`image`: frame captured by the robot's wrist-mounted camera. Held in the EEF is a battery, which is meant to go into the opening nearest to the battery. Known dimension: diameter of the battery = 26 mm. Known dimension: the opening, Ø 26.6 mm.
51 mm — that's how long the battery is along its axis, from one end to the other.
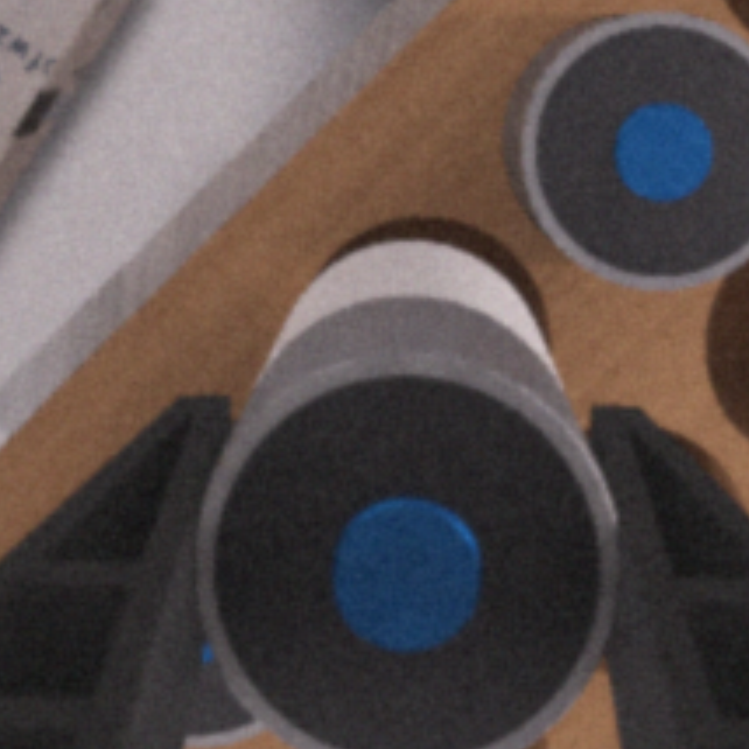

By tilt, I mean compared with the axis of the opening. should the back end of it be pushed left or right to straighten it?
right

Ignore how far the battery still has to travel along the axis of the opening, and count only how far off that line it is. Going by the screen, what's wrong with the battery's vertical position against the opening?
It's low

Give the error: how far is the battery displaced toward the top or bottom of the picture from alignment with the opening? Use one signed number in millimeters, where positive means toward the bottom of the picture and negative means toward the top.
+0.8 mm

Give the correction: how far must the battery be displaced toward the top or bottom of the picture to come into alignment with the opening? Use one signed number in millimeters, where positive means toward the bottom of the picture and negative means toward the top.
-0.8 mm

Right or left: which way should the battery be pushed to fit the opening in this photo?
It should be pushed to the right.

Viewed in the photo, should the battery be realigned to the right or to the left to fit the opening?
Right
